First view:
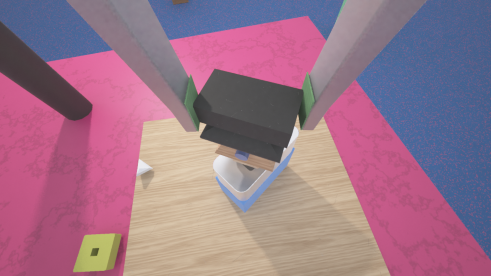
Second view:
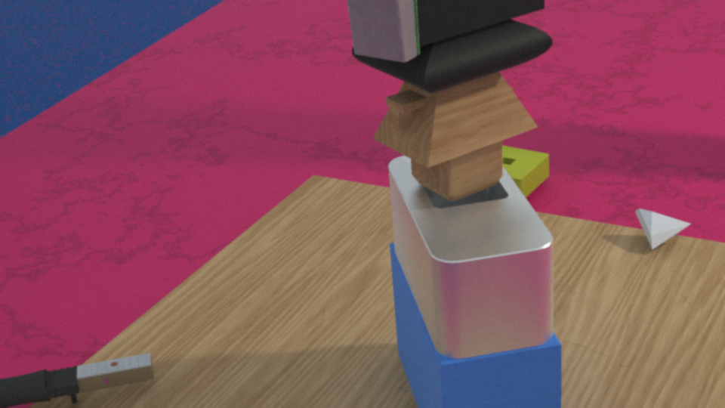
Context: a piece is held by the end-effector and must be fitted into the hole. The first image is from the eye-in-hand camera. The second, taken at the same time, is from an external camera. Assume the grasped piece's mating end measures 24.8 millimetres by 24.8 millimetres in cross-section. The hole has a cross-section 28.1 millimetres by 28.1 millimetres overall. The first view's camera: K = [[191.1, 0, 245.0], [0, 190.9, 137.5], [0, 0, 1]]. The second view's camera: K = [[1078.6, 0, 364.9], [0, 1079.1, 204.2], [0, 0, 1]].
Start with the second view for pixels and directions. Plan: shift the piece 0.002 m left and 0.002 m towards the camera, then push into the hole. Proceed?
No. That move goes the wrong way. Roll the piece 23.6° clockwise, as seen from its back end. Move the piece 0.002 m right and 0.002 m towards the camera. Then guide it straight in.
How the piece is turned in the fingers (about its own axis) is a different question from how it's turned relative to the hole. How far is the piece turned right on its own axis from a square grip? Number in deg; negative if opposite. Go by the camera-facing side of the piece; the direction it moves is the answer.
-19.8
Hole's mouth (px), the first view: [250, 152]
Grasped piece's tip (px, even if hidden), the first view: [249, 154]
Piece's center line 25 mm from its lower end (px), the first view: [249, 142]
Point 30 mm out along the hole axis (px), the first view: [249, 136]
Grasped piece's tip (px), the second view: [457, 183]
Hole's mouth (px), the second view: [463, 187]
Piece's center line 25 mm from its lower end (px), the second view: [454, 121]
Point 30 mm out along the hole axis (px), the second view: [459, 112]
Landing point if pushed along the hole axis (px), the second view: [457, 185]
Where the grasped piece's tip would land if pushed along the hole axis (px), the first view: [249, 154]
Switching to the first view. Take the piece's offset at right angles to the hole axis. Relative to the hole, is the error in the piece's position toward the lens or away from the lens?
Toward the lens
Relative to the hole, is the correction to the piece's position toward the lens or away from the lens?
Away from the lens
